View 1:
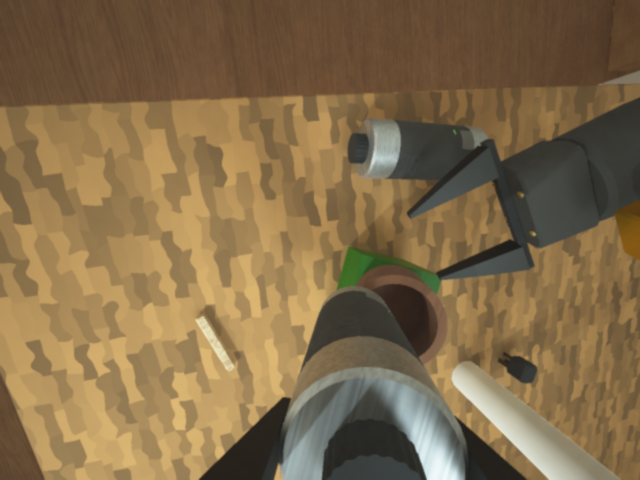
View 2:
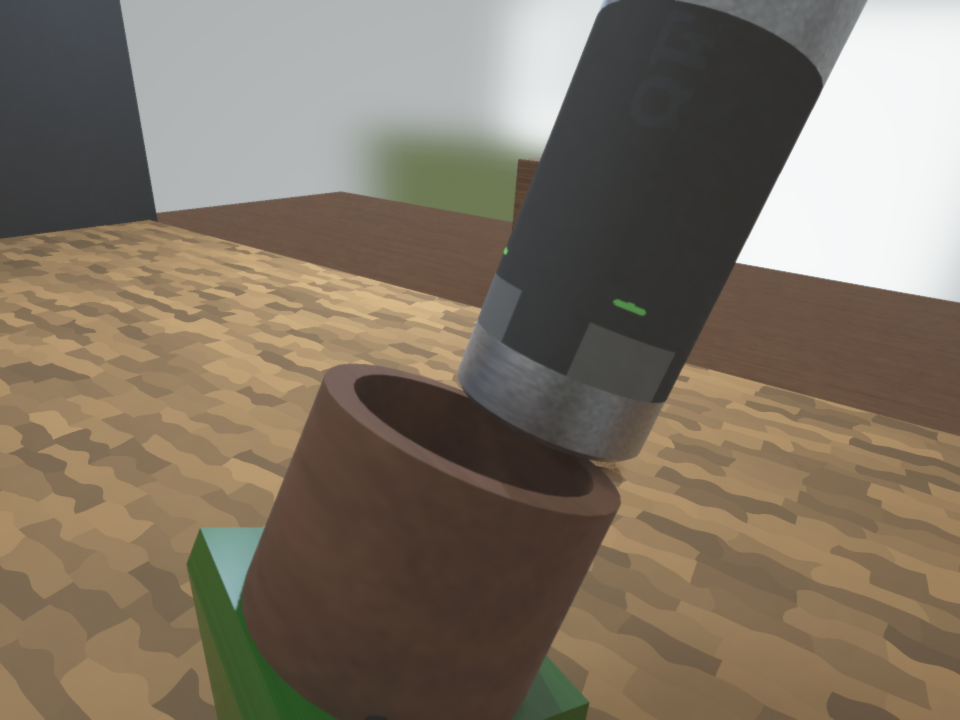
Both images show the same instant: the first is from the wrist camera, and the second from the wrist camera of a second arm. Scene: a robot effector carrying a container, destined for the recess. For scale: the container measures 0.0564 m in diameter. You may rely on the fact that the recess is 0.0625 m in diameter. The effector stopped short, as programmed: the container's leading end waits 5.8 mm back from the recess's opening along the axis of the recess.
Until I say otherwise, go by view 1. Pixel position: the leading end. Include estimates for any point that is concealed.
(354, 321)
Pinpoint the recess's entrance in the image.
(395, 323)
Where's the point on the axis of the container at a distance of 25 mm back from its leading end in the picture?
(355, 333)
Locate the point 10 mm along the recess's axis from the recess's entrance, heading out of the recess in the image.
(396, 328)
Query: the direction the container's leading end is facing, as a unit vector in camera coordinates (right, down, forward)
[0.09, -0.03, 1.00]
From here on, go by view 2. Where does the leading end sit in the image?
(545, 413)
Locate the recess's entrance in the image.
(475, 428)
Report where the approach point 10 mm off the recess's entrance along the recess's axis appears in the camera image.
(492, 391)
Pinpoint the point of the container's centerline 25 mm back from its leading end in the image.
(580, 334)
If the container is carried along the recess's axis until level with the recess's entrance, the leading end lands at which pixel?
(537, 430)
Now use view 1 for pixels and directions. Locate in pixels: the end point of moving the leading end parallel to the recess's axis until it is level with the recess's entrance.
(354, 318)
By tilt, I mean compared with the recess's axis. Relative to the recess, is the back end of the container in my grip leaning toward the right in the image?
Yes
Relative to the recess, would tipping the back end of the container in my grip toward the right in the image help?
No
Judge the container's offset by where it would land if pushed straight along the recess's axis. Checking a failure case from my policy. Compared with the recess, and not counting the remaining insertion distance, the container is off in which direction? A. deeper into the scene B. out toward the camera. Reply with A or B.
B
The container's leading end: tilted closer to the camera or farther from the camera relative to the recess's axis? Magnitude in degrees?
1.7 deg farther
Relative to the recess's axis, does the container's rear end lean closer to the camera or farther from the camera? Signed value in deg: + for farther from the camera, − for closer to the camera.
-1.7
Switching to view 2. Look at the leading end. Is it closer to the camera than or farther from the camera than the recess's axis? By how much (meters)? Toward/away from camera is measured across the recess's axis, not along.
0.0279 m farther
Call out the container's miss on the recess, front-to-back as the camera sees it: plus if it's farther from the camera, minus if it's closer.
+27.9 mm
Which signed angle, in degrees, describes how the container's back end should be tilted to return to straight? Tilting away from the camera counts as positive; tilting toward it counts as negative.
+6.4°
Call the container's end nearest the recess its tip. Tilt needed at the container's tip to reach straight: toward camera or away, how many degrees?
Toward, 6.4°
